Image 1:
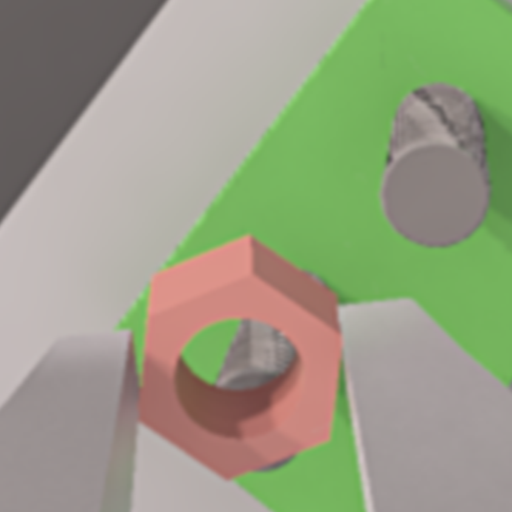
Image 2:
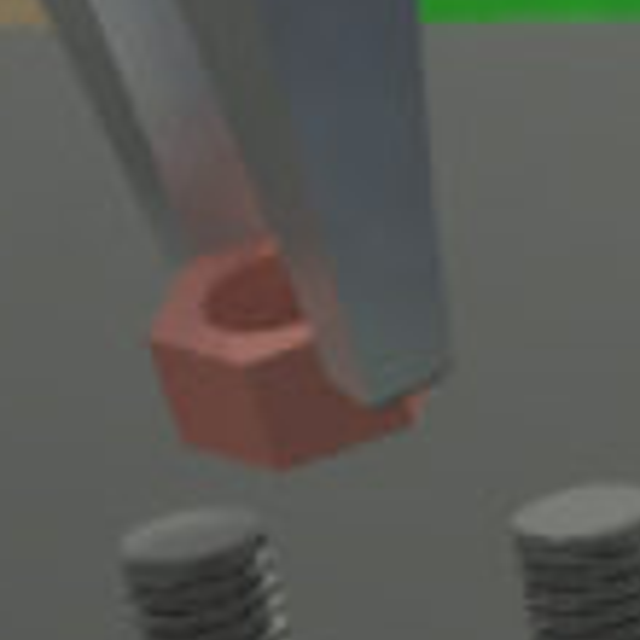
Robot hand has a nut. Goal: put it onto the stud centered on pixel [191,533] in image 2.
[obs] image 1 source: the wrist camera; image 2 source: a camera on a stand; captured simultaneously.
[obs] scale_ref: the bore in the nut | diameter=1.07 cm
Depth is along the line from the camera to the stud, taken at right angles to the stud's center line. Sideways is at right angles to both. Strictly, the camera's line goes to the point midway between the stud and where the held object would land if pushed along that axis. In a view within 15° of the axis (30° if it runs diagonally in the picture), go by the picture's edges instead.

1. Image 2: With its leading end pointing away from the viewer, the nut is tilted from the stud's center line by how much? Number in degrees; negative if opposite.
10.0
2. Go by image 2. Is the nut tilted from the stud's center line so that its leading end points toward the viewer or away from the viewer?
Away
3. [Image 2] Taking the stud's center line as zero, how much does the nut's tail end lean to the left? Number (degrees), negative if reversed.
6.0
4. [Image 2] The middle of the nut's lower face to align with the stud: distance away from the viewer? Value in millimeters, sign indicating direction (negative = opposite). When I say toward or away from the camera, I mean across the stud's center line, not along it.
-3.4
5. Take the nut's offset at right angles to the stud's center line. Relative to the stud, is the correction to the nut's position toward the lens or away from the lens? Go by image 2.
Toward the lens
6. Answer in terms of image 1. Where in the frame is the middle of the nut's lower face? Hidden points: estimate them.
[238, 332]
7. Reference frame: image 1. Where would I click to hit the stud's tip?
[255, 422]
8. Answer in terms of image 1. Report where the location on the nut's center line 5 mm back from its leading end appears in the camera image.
[238, 359]
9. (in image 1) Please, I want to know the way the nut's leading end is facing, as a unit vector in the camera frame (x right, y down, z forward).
[0.00, -0.20, 0.98]
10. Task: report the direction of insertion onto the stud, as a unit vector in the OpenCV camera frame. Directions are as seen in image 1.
[0.14, -0.06, 0.99]
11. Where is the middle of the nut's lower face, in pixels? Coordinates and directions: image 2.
[317, 399]
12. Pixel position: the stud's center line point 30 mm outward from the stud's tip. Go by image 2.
[102, 96]
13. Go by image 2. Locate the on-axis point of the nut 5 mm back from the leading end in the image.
[296, 335]
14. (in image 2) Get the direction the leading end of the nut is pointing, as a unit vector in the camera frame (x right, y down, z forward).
[0.18, 0.83, 0.53]
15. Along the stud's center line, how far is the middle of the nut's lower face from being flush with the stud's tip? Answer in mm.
6.3 mm
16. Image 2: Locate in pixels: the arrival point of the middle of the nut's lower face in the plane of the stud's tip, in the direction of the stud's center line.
[334, 489]
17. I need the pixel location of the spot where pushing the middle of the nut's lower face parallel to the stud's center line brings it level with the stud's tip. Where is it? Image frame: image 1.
[247, 311]
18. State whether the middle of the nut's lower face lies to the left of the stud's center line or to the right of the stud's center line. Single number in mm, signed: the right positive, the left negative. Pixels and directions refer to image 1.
-4.3
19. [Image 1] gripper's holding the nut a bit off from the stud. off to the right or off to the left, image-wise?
to the left
